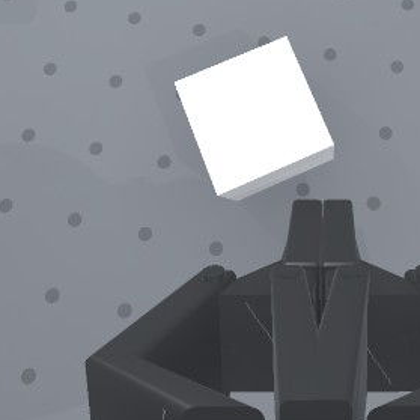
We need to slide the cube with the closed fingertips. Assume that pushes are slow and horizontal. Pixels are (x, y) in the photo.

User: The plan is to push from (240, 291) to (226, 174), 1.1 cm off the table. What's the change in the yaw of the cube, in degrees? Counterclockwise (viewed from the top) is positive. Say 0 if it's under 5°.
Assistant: -26
